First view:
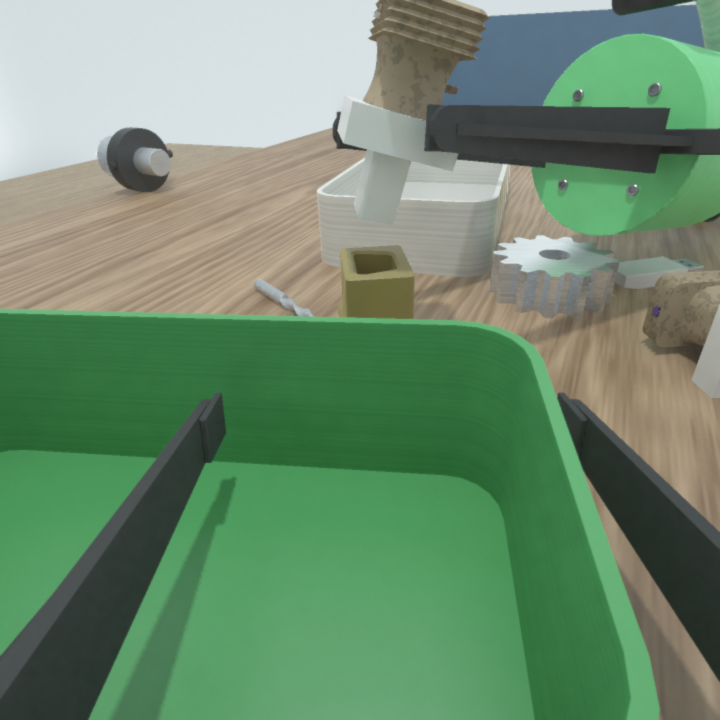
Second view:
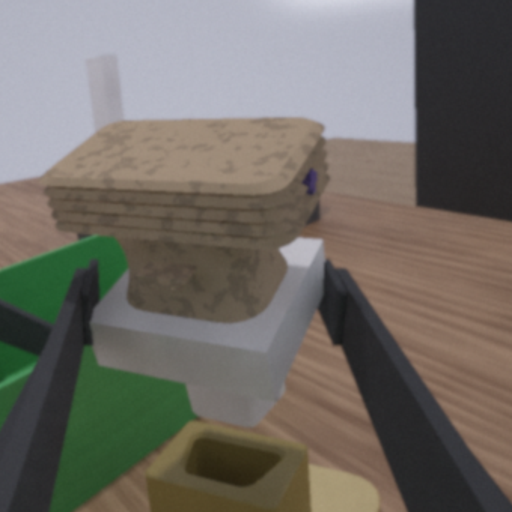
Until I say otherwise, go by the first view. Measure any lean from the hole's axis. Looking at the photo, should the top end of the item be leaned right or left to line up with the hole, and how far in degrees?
Left, 16°
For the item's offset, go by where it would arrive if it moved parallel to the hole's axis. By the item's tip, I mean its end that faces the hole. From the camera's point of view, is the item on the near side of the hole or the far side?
The far side.
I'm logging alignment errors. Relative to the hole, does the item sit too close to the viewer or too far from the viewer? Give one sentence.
It sits too far from the viewer.
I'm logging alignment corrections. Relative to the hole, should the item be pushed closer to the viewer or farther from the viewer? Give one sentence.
It should be pushed closer to the viewer.
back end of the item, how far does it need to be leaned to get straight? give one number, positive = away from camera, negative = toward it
-3°
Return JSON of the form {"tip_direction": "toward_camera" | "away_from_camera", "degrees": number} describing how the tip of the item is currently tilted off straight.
{"tip_direction": "toward_camera", "degrees": 3}
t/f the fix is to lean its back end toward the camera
true
